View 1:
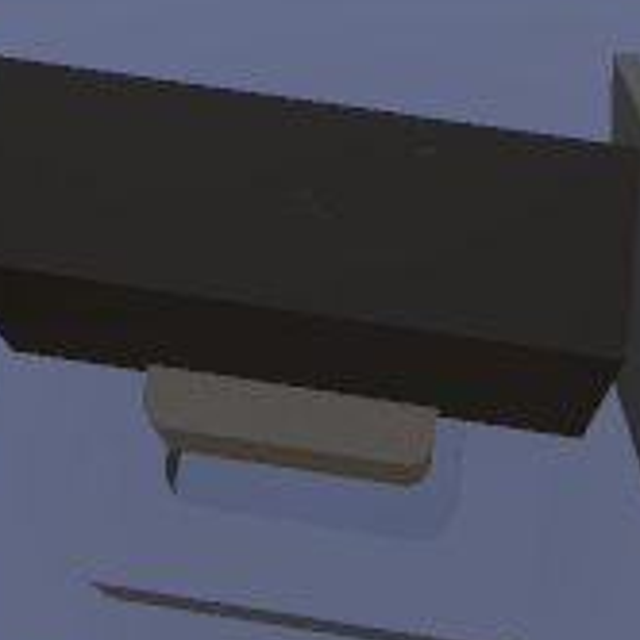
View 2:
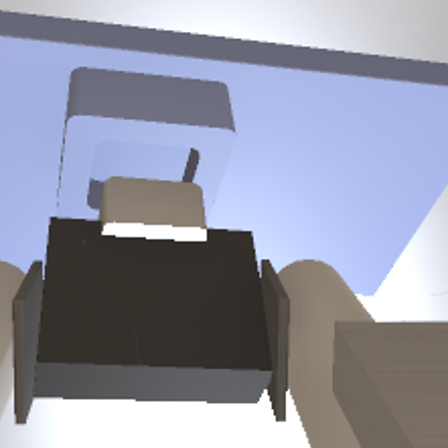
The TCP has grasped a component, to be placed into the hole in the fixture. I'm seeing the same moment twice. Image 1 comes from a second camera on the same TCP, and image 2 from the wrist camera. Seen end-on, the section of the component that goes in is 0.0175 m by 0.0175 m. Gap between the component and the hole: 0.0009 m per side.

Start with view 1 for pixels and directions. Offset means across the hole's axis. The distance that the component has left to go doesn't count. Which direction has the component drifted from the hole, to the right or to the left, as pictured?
It has drifted to the left.
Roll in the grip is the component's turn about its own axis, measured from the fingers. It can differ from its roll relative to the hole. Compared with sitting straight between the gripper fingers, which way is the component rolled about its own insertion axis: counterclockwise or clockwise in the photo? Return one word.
clockwise
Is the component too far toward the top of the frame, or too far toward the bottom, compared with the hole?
Too far toward the top
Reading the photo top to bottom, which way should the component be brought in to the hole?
Toward the bottom
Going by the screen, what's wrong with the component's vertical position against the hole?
It's high
